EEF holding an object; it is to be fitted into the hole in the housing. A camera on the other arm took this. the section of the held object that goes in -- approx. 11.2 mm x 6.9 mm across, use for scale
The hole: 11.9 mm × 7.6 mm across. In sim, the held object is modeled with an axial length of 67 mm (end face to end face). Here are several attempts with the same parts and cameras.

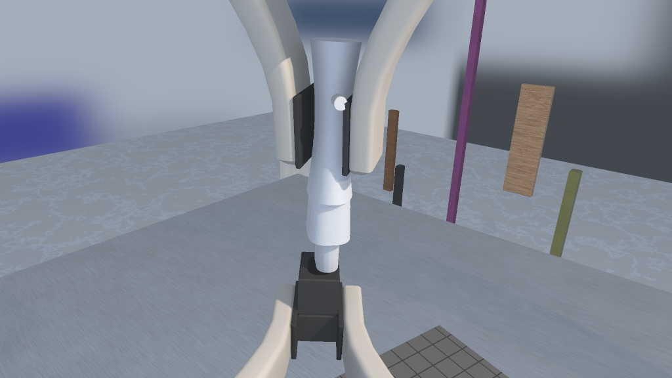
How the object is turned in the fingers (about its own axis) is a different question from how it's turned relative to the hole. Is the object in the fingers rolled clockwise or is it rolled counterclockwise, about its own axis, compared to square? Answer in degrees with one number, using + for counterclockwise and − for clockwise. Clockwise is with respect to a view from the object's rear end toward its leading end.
27
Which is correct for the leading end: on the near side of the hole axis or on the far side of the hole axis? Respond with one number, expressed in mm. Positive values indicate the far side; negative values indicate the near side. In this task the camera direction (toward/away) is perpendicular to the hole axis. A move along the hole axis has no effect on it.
-0.1
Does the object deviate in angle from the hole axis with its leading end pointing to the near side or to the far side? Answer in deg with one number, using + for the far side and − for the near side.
0
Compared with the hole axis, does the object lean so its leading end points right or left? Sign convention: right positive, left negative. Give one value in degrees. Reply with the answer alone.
0
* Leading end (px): (326, 263)
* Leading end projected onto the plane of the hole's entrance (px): (326, 265)
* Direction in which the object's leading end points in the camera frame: [-0.05, 0.93, 0.37]

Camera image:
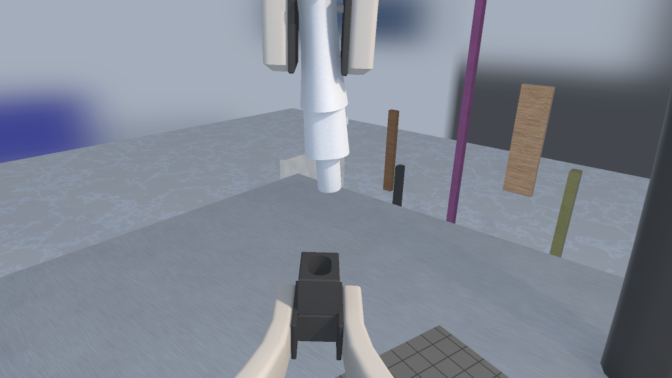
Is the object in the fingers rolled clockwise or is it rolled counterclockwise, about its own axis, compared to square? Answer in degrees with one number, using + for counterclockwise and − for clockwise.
0
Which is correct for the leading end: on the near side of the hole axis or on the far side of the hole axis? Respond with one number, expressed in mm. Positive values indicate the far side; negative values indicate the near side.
2.2
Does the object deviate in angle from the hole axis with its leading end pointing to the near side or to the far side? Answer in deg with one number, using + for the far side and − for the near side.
2
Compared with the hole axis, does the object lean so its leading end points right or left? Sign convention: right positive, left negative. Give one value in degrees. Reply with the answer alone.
6
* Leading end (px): (329, 185)
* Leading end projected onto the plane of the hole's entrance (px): (326, 261)
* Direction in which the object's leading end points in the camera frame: [0.06, 0.91, 0.40]

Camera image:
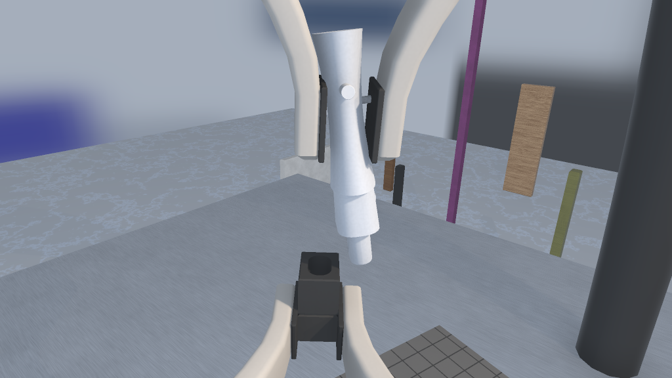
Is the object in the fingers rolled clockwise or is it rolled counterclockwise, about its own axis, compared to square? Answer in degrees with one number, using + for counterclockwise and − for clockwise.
0
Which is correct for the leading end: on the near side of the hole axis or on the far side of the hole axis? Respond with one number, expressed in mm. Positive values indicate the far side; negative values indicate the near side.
0.9
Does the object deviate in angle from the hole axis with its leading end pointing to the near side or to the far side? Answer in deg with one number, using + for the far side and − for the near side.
0
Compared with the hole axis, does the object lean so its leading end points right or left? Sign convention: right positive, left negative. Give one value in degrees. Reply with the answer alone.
9
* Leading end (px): (360, 256)
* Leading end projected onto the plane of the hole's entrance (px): (359, 265)
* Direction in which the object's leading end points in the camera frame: [0.11, 0.93, 0.36]

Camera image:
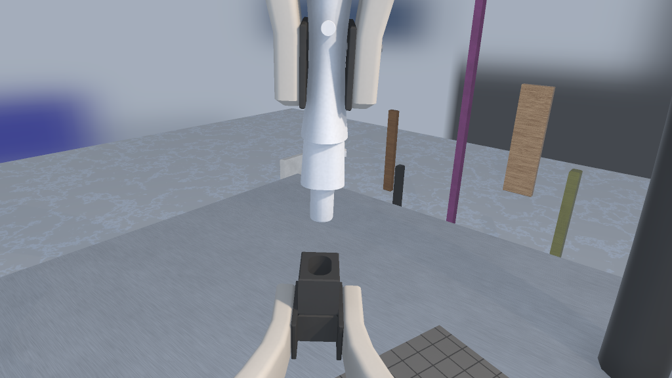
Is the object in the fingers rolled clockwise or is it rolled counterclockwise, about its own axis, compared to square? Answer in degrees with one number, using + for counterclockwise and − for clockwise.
0
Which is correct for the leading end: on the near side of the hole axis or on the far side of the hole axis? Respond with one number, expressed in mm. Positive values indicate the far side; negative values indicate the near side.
0.0
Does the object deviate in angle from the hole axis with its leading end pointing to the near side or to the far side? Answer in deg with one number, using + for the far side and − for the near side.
0
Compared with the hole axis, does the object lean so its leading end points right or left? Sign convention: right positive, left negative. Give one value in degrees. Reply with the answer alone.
0
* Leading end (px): (321, 214)
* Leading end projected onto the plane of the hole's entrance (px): (319, 265)
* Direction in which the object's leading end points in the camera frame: [-0.04, 0.93, 0.37]

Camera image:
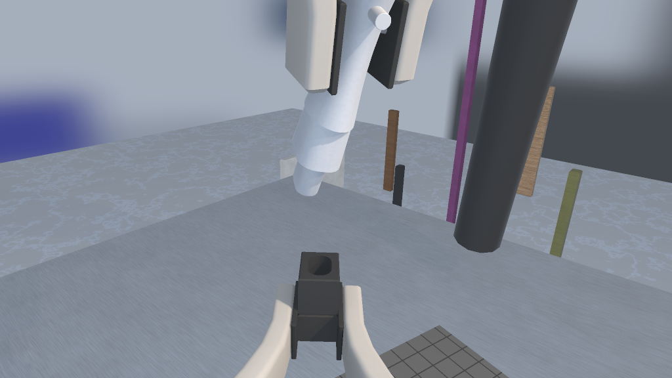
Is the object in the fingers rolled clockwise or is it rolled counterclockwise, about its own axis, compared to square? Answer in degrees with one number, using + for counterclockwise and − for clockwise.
-12
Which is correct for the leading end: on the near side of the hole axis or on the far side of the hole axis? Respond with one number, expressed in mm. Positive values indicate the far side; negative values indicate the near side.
0.7
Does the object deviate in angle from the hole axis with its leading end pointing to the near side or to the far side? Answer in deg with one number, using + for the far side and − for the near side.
15
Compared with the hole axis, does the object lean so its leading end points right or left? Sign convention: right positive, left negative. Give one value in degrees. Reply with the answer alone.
-15
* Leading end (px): (304, 184)
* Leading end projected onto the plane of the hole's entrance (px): (303, 263)
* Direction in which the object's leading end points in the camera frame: [-0.30, 0.77, 0.56]

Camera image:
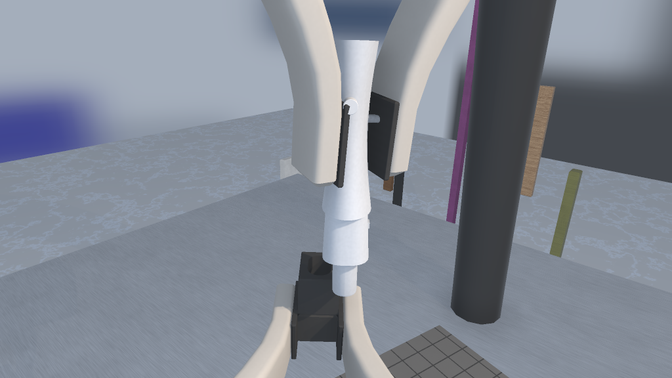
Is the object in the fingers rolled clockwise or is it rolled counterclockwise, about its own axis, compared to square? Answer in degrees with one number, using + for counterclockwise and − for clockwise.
-30
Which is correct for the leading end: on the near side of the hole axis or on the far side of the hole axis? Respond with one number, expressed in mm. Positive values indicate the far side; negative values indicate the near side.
-12.7
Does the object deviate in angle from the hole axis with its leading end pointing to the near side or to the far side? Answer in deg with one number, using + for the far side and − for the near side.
-3
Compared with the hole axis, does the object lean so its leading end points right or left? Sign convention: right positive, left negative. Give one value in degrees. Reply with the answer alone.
2
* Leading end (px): (344, 286)
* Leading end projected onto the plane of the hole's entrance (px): (344, 289)
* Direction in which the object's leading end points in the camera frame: [-0.02, 0.95, 0.31]

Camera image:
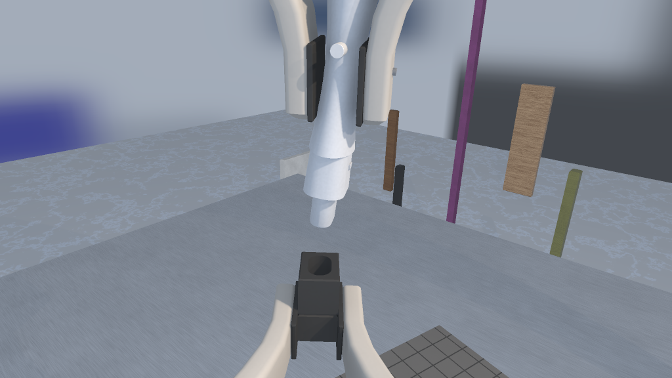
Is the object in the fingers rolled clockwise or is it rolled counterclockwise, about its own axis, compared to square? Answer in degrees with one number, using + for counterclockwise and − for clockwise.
0
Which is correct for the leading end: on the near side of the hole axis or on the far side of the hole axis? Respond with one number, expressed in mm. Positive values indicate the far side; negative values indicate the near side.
5.2
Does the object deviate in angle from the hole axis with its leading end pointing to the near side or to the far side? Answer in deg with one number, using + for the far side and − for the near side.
4
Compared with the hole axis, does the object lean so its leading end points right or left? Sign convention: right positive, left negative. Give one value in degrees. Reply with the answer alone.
-5
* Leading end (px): (322, 219)
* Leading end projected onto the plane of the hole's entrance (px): (320, 256)
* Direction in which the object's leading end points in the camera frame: [-0.13, 0.90, 0.42]

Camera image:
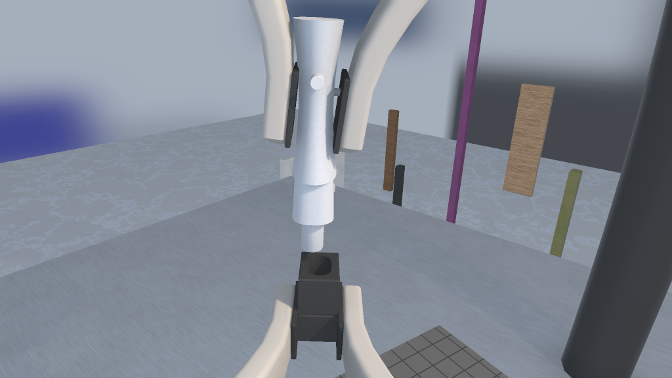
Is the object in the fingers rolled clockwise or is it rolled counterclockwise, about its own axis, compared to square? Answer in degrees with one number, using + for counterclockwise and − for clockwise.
0
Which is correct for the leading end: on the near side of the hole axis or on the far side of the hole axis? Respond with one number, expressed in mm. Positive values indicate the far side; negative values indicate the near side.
3.9
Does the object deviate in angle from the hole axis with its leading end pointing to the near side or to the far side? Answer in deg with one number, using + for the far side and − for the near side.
2
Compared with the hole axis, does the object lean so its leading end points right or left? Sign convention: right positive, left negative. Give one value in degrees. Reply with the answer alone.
0
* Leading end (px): (312, 243)
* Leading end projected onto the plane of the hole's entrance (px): (311, 258)
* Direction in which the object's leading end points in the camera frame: [-0.05, 0.91, 0.40]
